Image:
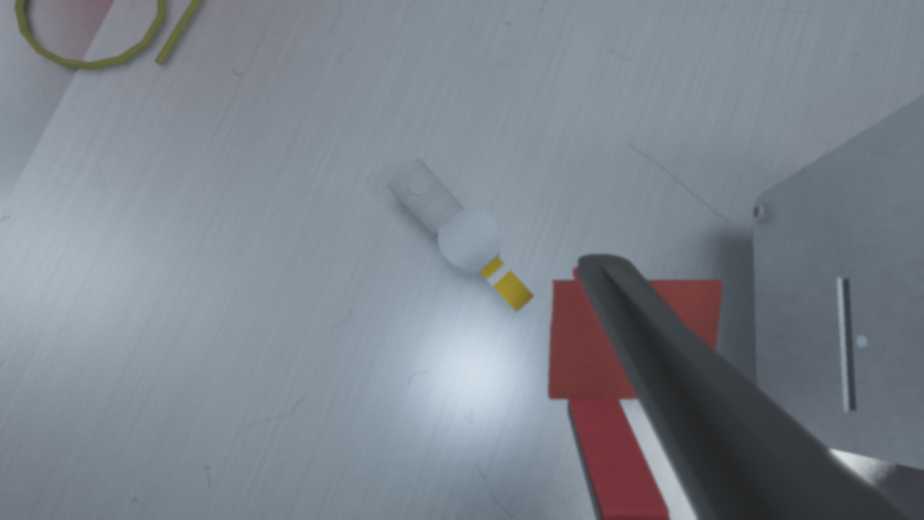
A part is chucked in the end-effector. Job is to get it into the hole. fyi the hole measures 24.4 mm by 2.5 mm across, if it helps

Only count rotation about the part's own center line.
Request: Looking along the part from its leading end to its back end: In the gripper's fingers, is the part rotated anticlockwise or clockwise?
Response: Clockwise
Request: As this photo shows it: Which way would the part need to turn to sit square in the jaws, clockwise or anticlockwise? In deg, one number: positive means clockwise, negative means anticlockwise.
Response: 6
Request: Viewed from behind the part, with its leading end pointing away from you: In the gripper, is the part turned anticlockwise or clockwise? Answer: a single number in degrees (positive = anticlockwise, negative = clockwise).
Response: 6
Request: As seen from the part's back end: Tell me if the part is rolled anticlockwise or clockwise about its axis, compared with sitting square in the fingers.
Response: Anticlockwise
